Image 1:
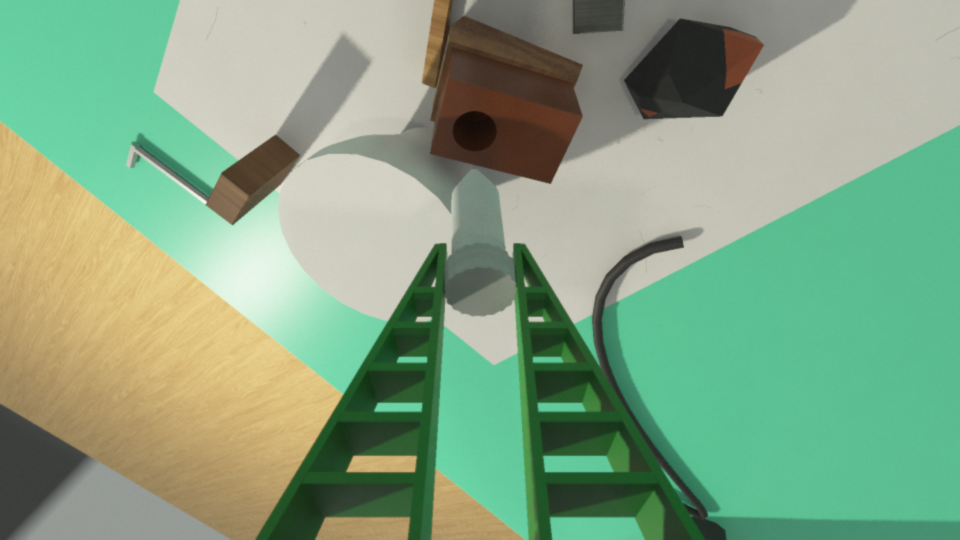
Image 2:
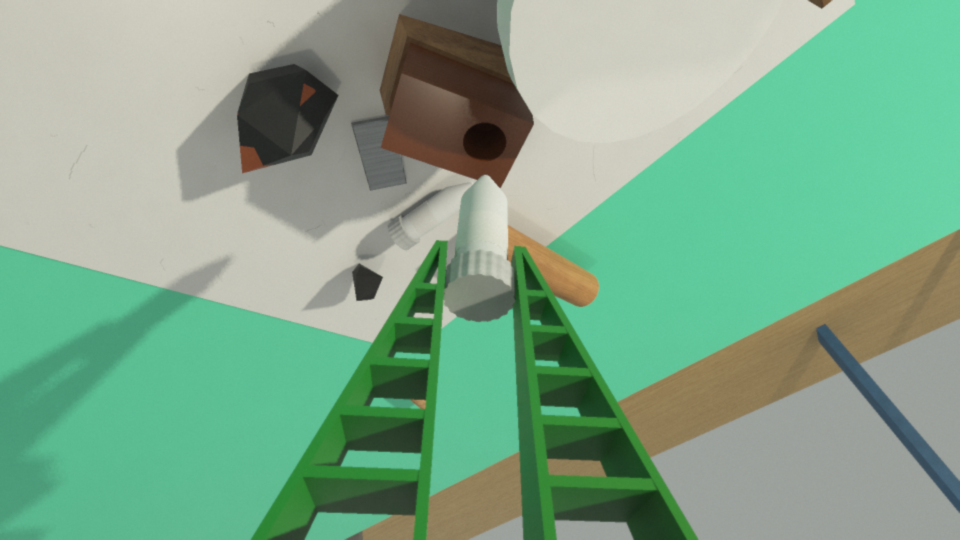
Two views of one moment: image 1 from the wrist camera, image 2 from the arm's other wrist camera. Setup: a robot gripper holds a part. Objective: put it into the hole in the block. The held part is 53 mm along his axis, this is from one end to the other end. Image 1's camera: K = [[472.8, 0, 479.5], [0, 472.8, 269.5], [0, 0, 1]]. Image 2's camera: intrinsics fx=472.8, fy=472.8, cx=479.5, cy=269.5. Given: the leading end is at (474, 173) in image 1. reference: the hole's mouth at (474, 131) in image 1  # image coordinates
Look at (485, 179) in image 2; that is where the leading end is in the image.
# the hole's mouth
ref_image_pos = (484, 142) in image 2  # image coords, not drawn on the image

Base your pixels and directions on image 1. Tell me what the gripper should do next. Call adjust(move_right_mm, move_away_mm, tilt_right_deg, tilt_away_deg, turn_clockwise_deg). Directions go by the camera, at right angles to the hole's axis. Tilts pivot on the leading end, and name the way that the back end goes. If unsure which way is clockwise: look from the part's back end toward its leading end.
adjust(-0.1, -1.0, -2, 0, 0)
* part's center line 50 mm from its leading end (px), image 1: (480, 283)
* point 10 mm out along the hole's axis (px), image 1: (474, 146)
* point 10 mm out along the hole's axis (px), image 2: (484, 157)
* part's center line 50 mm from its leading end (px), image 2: (479, 289)
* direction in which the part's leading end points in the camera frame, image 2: [0.04, -0.70, 0.71]
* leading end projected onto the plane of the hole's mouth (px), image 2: (484, 140)
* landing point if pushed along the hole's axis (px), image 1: (474, 134)
